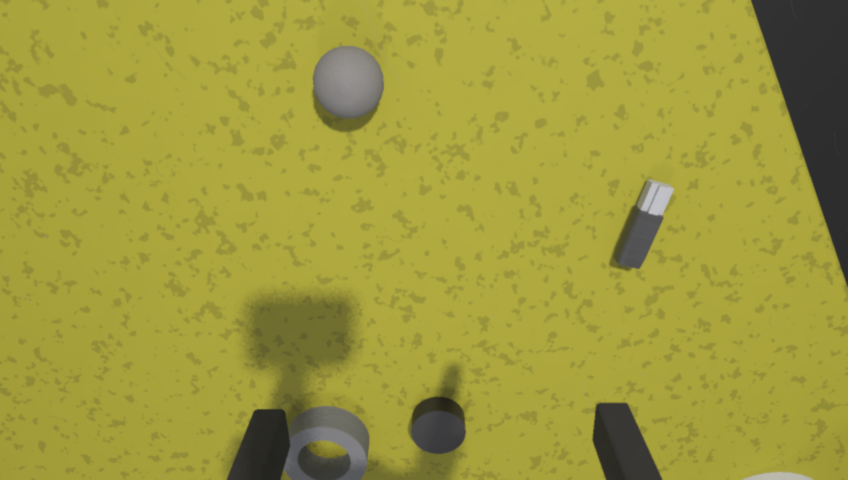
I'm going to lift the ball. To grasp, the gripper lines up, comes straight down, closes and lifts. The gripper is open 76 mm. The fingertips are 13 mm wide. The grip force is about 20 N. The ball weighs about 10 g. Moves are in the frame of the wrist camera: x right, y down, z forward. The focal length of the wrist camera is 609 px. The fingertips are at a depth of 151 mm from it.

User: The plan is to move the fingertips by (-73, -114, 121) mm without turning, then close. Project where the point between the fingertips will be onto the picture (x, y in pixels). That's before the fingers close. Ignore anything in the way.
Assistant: (269, 89)

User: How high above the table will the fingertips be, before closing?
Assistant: 22 mm

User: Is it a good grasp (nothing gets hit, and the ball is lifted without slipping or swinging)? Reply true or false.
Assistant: false

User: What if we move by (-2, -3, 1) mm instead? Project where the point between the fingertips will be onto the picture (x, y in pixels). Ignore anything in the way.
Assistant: (430, 412)

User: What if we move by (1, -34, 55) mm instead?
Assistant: (439, 276)
